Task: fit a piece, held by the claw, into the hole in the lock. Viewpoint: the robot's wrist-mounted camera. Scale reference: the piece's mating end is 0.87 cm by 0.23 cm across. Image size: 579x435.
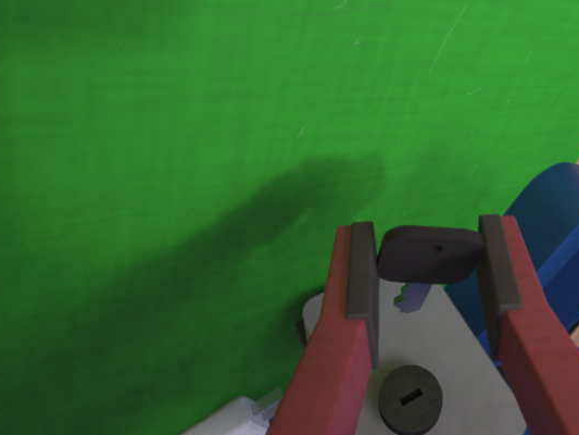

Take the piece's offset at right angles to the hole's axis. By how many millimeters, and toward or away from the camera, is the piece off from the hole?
5 mm away from the camera.
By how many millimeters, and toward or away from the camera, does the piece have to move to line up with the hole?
5 mm toward the camera.
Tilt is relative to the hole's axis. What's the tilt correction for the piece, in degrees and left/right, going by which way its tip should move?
8° right
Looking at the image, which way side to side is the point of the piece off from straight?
Left
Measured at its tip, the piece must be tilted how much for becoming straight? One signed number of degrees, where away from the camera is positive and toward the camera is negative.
-6°
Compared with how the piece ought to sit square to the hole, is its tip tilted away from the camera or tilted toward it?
Away from the camera
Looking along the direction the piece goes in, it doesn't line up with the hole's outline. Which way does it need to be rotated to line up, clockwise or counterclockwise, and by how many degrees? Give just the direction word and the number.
counterclockwise 27
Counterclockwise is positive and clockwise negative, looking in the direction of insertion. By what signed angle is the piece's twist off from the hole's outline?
-27°
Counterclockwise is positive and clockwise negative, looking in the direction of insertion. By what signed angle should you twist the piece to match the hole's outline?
+27°
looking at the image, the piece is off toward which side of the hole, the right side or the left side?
the left side
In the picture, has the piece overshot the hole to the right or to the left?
It has overshot to the left.
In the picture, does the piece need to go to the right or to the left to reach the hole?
It needs to go to the right.
